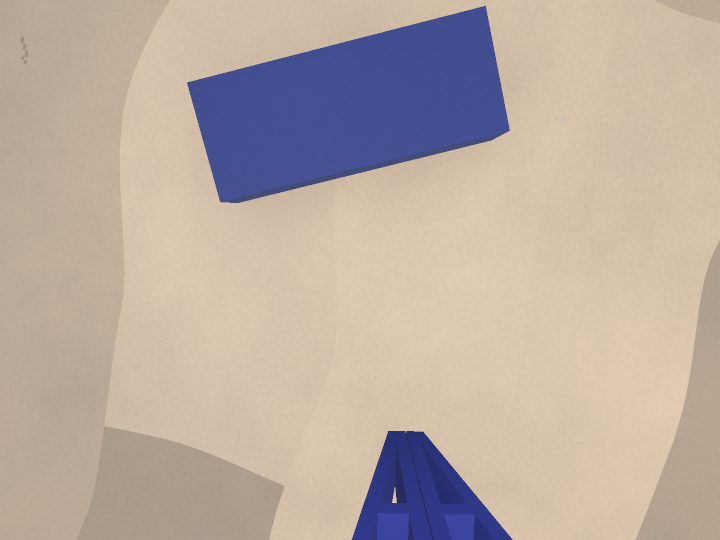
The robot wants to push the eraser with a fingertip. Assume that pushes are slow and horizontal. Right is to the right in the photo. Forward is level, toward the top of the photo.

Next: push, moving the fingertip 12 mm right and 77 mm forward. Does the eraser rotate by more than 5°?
Yes
